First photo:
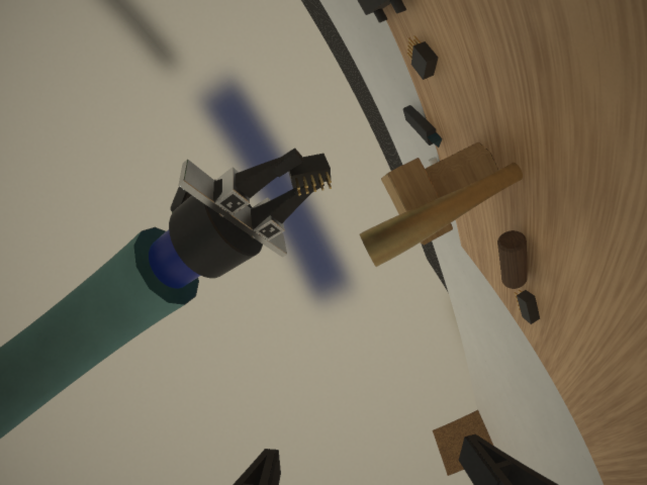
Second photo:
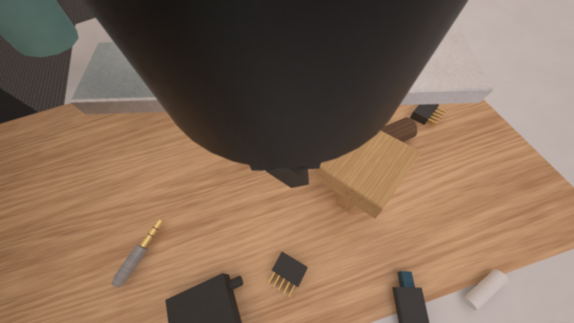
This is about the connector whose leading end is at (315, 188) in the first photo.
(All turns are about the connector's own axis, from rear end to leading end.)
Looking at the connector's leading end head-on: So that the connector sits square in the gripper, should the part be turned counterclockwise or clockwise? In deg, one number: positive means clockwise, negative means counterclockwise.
-28

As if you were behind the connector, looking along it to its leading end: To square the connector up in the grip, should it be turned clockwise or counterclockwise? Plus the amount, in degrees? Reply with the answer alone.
clockwise, 28°

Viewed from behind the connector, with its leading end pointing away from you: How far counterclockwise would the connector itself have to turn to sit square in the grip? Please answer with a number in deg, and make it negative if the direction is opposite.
-28

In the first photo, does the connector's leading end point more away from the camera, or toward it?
toward
